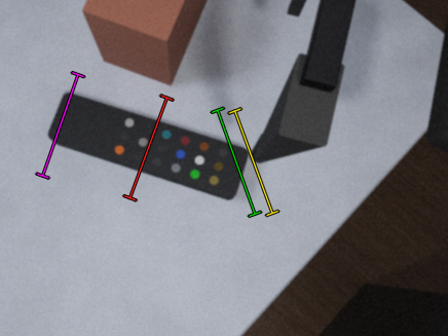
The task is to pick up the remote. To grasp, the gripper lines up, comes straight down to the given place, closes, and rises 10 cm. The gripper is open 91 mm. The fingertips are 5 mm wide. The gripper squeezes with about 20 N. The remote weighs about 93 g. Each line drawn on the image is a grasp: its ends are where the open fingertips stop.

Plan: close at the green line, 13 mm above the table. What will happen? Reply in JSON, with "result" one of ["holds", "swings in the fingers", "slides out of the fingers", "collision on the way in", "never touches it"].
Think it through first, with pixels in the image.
Open fingertips: (217, 110) and (254, 214)
Way in: clear.
The fingers overlap it by 4 mm from their tips.
They meet a corner or a slope.
That's too steep for friction to hold.
Answer: {"result": "slides out of the fingers"}
